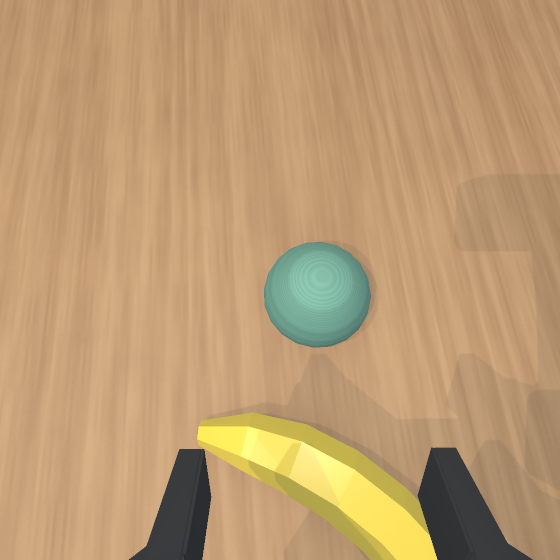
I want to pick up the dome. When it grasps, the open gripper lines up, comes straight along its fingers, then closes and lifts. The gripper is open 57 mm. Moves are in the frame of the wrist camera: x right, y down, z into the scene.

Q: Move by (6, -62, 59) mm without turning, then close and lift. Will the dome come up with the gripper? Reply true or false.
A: false

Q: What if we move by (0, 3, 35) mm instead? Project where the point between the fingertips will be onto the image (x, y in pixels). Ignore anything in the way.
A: (307, 433)
